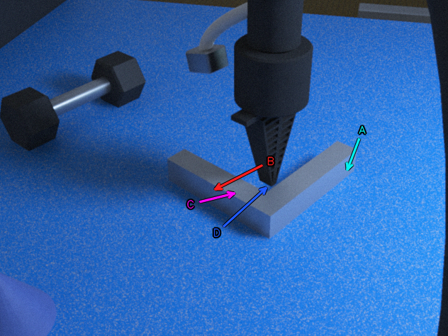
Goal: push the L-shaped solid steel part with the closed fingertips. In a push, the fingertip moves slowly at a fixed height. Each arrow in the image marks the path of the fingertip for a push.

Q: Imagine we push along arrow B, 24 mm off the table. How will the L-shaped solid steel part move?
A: It slides, and turns counterclockwise by about 5° (seen from above).
